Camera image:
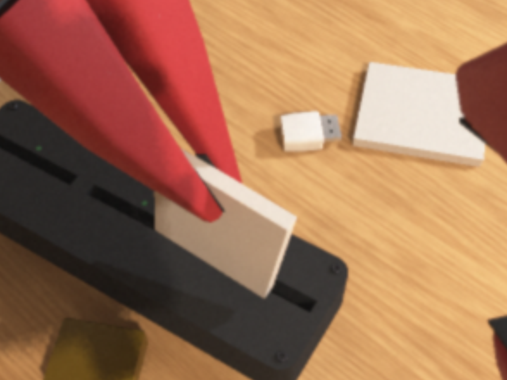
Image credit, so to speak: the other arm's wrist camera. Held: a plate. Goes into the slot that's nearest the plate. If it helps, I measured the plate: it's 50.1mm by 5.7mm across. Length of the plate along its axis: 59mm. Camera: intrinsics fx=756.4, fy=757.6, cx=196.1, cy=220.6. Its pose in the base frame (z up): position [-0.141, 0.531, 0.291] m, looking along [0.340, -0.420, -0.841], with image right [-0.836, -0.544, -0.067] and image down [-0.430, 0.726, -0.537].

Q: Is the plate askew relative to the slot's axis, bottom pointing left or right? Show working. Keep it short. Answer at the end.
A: Bottom at (212,258)
50 mm back along its center line: (222,196)
If it were straight, that would be at (205,182)
The difference has a component of 16.1 px right
At about 3.05 px/mm, that's 16.1 / 3.05 = 5.3 mm
Its rear end leans asin(5.3 / 50) = 6° that way, so its bottom points left
Answer: Left
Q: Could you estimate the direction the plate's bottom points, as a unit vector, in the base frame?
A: [0.15, -0.03, -0.99]
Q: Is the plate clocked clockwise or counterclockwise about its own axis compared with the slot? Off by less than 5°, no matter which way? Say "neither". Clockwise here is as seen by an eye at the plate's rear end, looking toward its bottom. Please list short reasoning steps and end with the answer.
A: Across its bottom, its midline runs from (159,224) to (268,292)
Matched to the slot, that would run from (159,225) to (268,292)
So it's rolled about 1° clockwise
Answer: neither
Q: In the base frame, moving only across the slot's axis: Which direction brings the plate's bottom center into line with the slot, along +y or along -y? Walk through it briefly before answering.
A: Move right ≈ 17.0 mm, along [-0.83, -0.56, 0.00]
Move farther from the camera ≈ -2.4 mm, along [0.56, -0.83, 0.00]
y: 17.0 × -0.56 + -2.4 × -0.83 = -7.5 mm
Answer: -y
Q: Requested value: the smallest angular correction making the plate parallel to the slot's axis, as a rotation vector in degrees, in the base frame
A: [2, 9, 0]
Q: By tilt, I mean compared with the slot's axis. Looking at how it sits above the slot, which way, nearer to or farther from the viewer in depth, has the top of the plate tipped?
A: Toward the viewer
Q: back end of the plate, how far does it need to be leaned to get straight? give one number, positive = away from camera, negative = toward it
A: +6°
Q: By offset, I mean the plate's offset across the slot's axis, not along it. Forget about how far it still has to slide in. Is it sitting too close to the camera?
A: No
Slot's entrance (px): (257,277)
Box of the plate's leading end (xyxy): [155, 219, 272, 298]
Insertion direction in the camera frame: [0.07, 0.54, 0.84]
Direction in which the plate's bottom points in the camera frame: [-0.04, 0.44, 0.89]
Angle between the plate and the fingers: 40°
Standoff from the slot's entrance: 12.6 mm
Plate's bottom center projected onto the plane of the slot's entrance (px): (214,273)
